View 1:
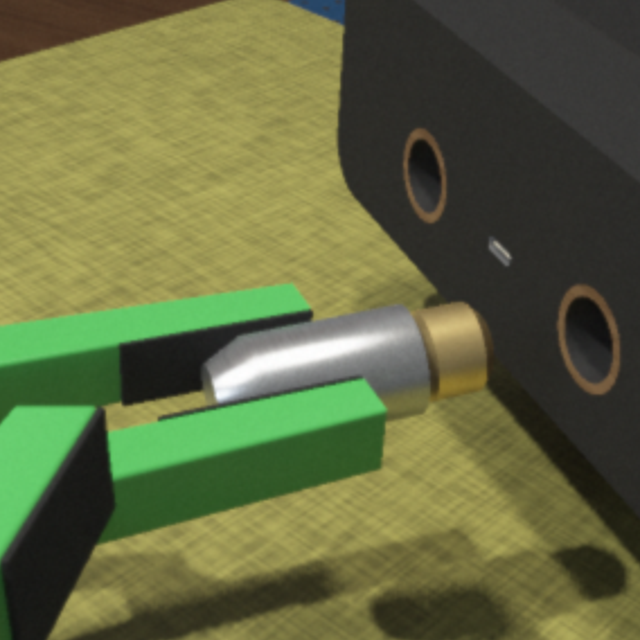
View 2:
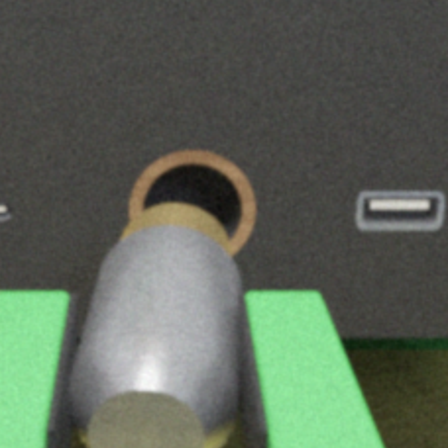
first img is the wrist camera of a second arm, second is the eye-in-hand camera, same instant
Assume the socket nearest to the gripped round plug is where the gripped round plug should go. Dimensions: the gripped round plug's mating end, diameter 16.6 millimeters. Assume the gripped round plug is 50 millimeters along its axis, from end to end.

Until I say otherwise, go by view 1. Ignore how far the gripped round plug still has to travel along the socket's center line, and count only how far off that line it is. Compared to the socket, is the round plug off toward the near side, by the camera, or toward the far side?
Toward the far side, 1.3 mm.

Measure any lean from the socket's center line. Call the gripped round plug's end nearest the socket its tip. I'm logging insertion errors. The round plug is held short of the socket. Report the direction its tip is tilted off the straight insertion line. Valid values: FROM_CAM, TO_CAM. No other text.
TO_CAM

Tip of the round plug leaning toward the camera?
Yes

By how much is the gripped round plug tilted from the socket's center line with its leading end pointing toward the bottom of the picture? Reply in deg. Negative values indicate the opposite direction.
-1

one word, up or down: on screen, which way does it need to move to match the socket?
down

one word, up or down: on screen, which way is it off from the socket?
up
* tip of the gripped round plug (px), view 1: [481, 344]
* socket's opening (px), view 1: [588, 339]
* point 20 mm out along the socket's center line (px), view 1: [495, 359]
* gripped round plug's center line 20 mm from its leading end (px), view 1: [377, 366]
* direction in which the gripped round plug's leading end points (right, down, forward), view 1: [0.92, -0.21, 0.33]
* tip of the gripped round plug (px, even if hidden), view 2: [176, 247]
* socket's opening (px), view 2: [192, 210]
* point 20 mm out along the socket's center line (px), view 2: [196, 254]
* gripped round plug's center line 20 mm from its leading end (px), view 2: [166, 311]
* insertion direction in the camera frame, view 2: [0.00, -0.38, 0.93]
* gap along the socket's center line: 21.6 mm
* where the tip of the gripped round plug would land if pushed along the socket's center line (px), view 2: [174, 201]
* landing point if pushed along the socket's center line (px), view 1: [581, 323]
